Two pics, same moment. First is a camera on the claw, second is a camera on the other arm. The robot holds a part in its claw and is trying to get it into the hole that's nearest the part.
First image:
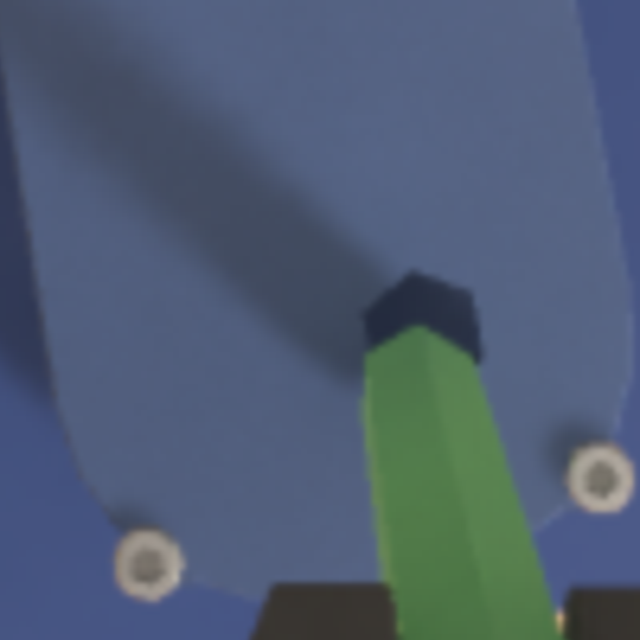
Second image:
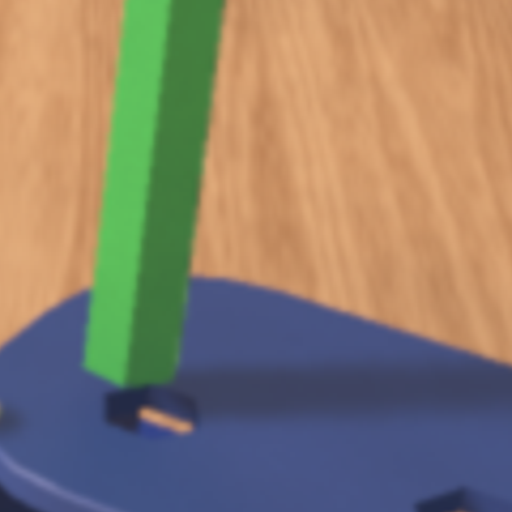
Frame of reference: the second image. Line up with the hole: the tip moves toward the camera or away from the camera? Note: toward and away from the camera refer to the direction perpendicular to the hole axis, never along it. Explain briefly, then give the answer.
The second image: tip at x=132, y=362, hole at x=151, y=410
The first image: tip at x=418, y=389, hole at x=423, y=335
Let g be the gap along the axis, d the offset away from the second image's camera, and s the offset to the right in the second image
s ≈ -2.4 mm
In the second image it looks 4.5 mm out along the axis: 0.85 g + 0.53 d = 4.5
In the first image it looks -2.1 mm across the axis (right is positive): -0.98 d - 0.21 s = -2.1
Solving: g = 3.6 mm, d = 2.7 mm
Answer: Toward

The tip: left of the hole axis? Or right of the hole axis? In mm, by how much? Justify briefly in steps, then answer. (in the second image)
Tip at x=132, y=362, hole at x=151, y=410
Gap along the axis ≈ 3.7 mm
Pushed straight in, it lands at x=128, y=394
Its miss has a component of 23.9 px left
Scale that way ≈ 10.12 px/mm
Offset = 23.9 / 10.12 = 2.4 mm
Answer: Left, 2.4 mm

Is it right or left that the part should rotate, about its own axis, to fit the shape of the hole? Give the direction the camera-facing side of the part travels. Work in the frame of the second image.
Right
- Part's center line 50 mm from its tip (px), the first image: x=461, y=591
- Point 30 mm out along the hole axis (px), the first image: x=462, y=427
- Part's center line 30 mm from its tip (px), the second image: x=166, y=82
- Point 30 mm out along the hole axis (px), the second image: x=180, y=136
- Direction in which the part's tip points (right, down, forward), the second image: [-0.11, 0.94, 0.33]
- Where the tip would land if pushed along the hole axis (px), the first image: x=414, y=379
